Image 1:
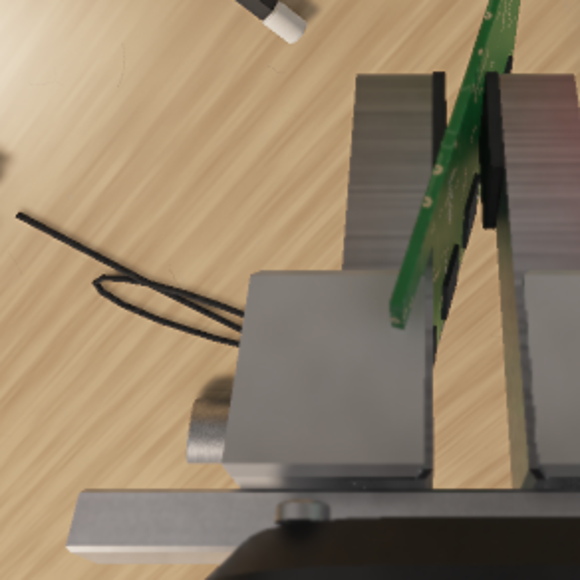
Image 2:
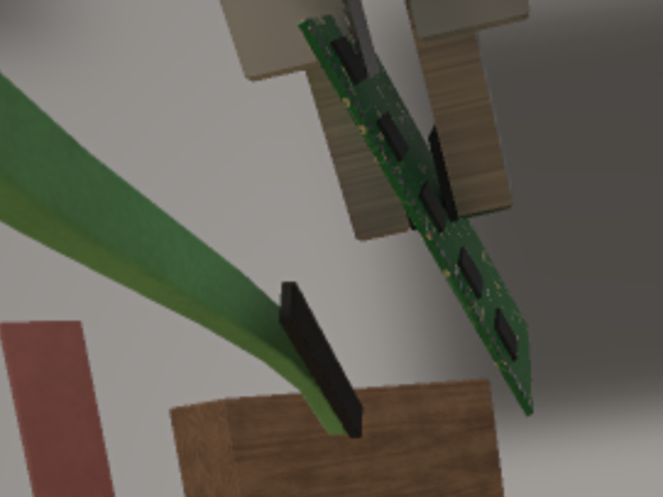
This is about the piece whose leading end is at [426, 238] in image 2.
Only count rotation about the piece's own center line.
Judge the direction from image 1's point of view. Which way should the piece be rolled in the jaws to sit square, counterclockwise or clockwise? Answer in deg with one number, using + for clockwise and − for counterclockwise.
-16.2
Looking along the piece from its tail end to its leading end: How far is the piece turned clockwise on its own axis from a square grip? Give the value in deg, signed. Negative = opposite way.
16.2
